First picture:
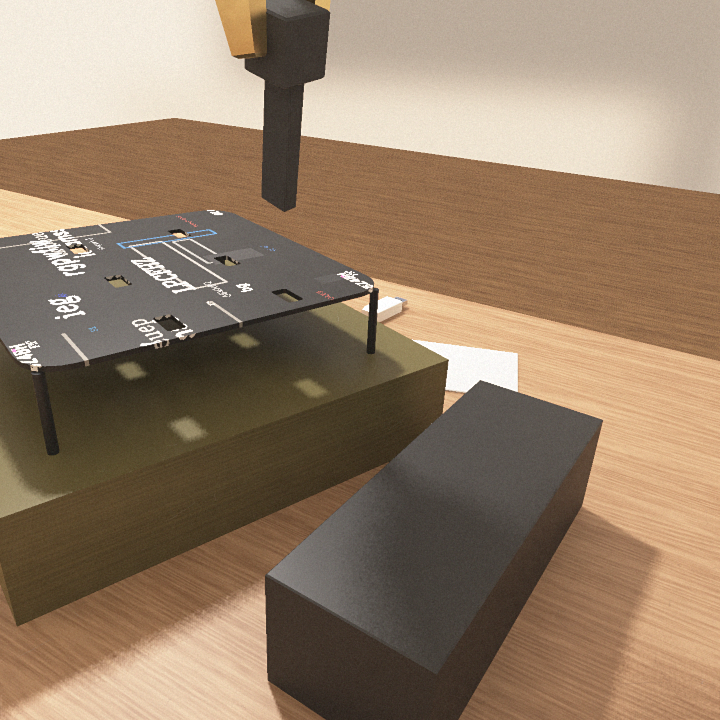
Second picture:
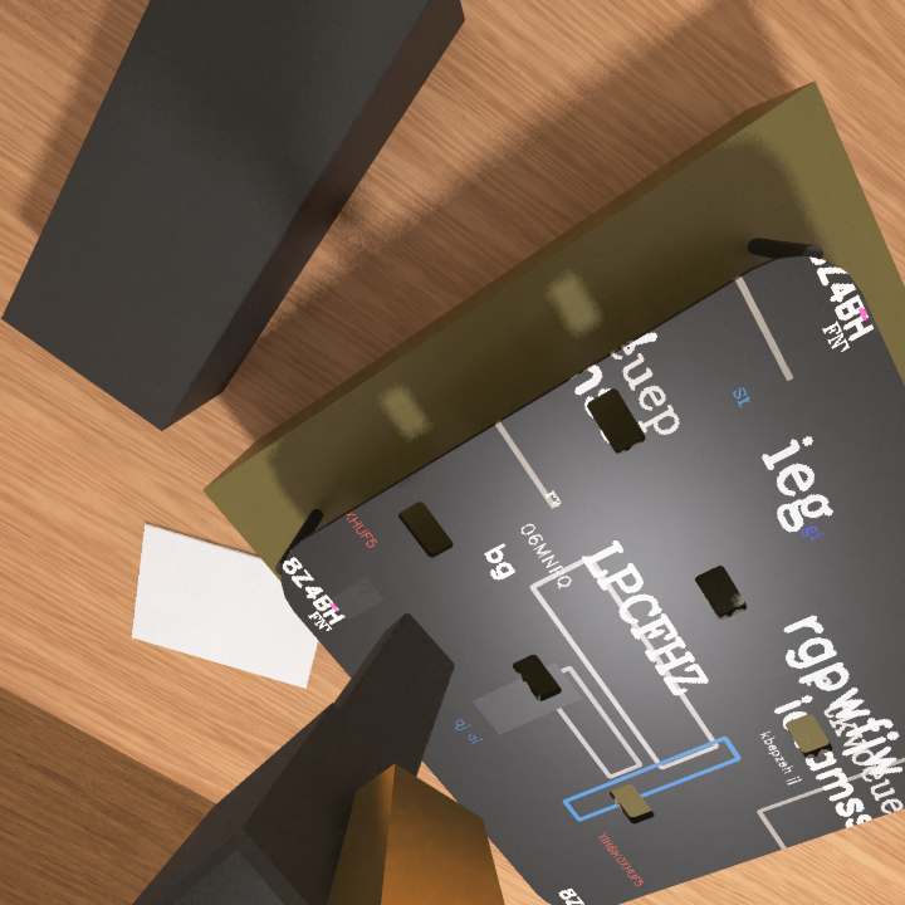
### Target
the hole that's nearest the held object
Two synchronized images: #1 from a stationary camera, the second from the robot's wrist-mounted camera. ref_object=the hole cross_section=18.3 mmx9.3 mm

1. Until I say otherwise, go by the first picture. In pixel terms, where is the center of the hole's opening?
[287, 295]
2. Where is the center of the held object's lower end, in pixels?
[278, 202]
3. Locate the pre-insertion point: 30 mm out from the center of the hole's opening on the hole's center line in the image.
[286, 239]
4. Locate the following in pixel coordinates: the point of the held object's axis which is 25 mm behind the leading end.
[280, 156]
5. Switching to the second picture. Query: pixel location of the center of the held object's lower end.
[419, 648]
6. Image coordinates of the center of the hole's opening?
[426, 530]
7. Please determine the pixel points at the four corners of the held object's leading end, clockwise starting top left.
[385, 632], [407, 613], [453, 665], [431, 684]
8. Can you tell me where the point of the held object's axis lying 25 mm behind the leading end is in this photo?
[395, 695]
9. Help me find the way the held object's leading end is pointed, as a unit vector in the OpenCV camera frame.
[0.14, -0.07, 0.99]
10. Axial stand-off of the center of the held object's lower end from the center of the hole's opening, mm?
47.0 mm
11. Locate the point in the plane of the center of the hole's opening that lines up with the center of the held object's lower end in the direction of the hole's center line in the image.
[440, 549]
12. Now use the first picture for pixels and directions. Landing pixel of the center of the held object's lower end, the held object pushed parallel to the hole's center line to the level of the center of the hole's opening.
[279, 290]
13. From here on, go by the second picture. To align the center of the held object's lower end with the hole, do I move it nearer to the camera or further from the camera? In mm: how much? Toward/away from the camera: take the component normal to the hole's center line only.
5.7 mm nearer
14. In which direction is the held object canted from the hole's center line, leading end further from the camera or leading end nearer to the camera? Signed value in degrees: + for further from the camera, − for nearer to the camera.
+16
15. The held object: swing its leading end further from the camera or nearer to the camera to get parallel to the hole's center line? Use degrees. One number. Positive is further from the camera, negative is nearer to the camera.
-16
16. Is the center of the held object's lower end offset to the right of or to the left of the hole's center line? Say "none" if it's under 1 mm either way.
Right
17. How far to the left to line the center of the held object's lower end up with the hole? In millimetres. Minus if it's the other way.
+5.6
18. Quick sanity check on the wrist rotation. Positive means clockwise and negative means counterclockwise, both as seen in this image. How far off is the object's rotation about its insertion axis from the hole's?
-11°
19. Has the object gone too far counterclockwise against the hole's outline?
Yes
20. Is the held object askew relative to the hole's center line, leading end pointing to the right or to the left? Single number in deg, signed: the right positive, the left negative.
+7
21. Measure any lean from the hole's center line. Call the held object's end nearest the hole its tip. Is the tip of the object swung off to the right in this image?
Yes.
